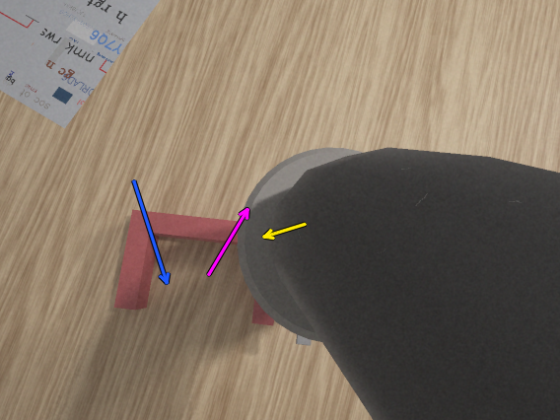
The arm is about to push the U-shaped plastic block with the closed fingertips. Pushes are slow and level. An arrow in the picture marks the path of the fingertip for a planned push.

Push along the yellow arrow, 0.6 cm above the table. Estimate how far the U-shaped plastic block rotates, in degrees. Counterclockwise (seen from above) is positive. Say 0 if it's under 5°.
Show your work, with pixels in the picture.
The push goes from (304, 224) to (264, 236).
In the picture, it goes mostly left.
The center of mass is at (205, 253).
The push's line passes through the center of mass.
Pushing left, through the center of mass, slides it with almost no turn.
Answer: 0
